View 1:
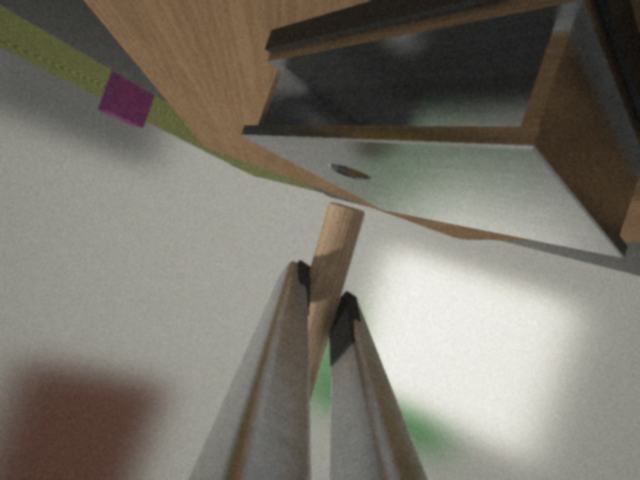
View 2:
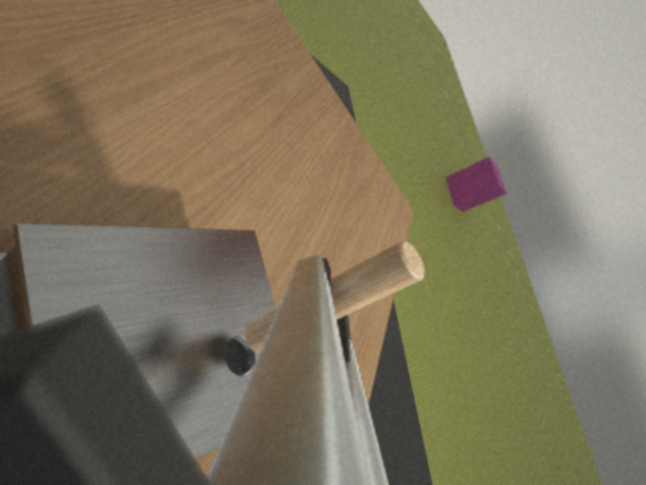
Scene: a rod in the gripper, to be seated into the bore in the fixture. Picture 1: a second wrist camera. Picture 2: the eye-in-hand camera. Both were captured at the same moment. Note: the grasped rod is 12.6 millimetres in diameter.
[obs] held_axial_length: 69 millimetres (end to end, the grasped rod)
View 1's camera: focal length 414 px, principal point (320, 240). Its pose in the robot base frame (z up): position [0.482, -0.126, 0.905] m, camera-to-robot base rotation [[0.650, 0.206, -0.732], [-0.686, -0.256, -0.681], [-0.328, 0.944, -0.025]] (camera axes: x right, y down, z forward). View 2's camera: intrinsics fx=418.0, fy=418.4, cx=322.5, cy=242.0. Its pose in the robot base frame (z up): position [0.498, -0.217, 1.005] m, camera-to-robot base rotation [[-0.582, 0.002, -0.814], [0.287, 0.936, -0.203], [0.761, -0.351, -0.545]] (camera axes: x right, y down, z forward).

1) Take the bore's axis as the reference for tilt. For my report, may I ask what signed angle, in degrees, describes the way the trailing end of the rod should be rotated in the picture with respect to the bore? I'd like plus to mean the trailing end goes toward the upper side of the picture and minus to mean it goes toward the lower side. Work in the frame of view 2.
-6°

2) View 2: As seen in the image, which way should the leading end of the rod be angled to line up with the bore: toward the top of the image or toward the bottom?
top

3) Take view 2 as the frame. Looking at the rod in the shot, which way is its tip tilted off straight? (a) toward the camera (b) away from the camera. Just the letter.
a

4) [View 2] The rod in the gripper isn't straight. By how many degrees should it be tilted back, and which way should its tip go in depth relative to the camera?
2°, tip away from the camera

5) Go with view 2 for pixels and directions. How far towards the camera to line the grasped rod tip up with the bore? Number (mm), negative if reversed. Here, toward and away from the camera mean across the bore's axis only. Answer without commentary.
1

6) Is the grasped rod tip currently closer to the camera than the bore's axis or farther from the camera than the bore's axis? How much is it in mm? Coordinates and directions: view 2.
Farther, 1 mm

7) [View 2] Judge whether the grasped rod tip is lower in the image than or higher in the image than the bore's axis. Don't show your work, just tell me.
Higher

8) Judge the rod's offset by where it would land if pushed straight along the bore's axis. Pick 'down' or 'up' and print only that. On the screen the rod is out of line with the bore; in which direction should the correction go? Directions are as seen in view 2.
down

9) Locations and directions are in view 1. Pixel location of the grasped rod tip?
(347, 206)

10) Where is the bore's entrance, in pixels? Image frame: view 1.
(350, 173)

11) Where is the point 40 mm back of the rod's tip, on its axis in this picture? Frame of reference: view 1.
(314, 320)

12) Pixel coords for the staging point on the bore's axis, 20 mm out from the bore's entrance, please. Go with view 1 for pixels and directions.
(330, 231)

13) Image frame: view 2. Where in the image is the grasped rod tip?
(256, 337)

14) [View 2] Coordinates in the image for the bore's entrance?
(240, 355)

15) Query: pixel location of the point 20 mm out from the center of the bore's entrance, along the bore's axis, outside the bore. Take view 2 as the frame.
(277, 344)

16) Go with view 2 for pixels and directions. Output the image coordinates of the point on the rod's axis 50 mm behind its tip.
(363, 284)

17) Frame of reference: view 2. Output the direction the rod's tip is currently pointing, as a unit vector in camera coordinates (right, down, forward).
[-0.74, 0.45, 0.50]

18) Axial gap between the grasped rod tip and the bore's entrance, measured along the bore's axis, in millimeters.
10 mm

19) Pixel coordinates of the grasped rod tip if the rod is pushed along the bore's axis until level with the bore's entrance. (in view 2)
(239, 343)

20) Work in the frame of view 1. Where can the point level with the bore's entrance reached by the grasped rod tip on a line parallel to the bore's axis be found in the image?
(357, 177)
